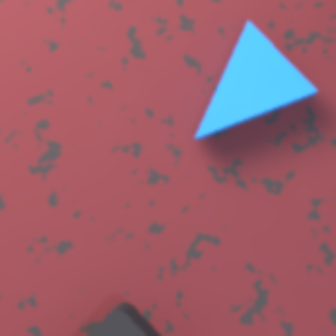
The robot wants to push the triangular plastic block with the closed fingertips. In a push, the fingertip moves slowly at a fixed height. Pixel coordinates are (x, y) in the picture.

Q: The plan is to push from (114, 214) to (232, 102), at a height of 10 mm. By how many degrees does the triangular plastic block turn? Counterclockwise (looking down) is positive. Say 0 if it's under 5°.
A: 0
